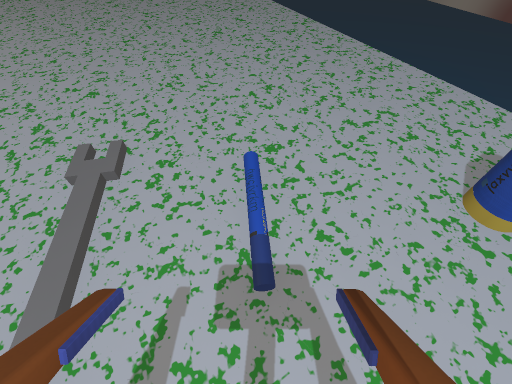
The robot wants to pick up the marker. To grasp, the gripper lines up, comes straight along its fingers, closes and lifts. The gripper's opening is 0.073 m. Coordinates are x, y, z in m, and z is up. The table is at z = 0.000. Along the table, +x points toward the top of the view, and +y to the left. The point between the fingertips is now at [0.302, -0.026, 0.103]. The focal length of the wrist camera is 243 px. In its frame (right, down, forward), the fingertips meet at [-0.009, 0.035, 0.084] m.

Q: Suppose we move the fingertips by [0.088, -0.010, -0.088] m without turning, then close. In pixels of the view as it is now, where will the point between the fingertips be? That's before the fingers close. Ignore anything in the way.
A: [258, 217]

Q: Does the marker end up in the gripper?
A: No.

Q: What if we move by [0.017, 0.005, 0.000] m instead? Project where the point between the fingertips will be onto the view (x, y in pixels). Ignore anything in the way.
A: [220, 247]
